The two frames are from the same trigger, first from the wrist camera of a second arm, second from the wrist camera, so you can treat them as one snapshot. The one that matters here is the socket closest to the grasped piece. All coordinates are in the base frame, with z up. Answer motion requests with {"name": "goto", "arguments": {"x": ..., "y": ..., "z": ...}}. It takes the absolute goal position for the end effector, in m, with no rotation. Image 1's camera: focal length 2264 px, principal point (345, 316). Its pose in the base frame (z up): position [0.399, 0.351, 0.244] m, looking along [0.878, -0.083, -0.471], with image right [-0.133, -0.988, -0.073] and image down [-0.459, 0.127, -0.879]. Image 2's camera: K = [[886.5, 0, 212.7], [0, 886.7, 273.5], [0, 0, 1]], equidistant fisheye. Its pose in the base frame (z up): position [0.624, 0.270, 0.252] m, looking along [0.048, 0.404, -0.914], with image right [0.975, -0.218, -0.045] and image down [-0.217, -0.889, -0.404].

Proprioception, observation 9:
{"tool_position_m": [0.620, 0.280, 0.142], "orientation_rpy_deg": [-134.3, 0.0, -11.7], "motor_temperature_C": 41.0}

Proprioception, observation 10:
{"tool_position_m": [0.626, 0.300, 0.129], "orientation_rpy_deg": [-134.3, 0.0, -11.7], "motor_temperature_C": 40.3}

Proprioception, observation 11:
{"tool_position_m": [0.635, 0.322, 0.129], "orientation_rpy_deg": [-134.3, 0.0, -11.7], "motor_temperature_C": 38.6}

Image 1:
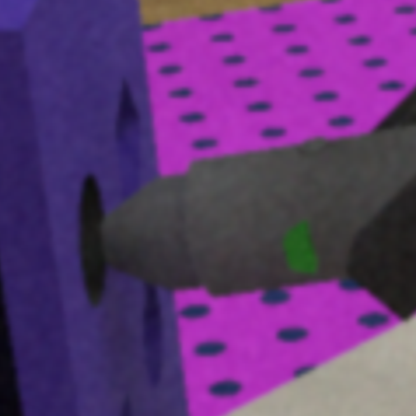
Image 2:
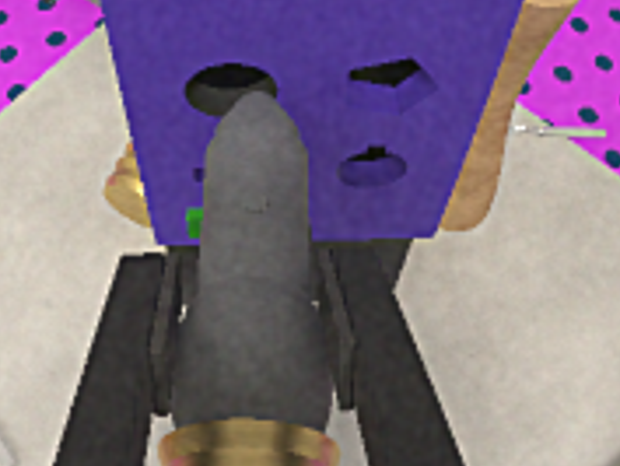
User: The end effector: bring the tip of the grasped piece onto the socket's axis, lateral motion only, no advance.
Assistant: {"name": "goto", "arguments": {"x": 0.631, "y": 0.323, "z": 0.132}}
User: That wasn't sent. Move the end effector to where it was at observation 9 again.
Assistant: {"name": "goto", "arguments": {"x": 0.620, "y": 0.280, "z": 0.142}}
